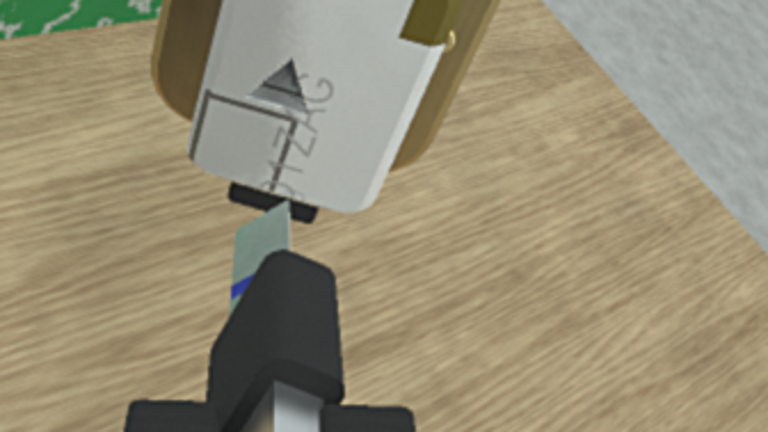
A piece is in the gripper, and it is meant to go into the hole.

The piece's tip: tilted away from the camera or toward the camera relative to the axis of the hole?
Away
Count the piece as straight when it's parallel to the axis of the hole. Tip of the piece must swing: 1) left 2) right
2
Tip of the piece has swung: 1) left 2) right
1
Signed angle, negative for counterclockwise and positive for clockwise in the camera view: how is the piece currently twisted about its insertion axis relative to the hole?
11°
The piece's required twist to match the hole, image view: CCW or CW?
CCW
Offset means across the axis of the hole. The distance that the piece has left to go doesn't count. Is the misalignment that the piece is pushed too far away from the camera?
No
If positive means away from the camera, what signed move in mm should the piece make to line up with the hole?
+3.2 mm
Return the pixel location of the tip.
(272,227)
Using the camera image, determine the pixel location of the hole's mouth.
(281,90)
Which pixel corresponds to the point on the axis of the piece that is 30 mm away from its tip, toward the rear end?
(269,408)
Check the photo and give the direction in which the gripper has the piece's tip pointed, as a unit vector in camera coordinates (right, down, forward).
[0.10, -0.58, 0.81]
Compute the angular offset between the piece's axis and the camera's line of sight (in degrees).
31°
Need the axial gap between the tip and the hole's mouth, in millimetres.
31.9 mm
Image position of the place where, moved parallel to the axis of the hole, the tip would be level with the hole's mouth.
(307,74)
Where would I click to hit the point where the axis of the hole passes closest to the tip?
(241,242)
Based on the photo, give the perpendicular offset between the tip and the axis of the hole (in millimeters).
4.3 mm
